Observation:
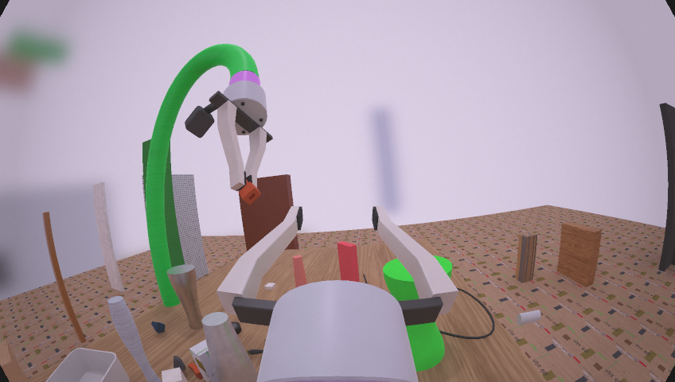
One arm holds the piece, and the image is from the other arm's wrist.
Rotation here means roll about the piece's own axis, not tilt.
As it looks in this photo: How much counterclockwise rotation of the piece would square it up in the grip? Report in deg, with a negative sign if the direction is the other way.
10
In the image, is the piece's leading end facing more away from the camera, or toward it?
Toward
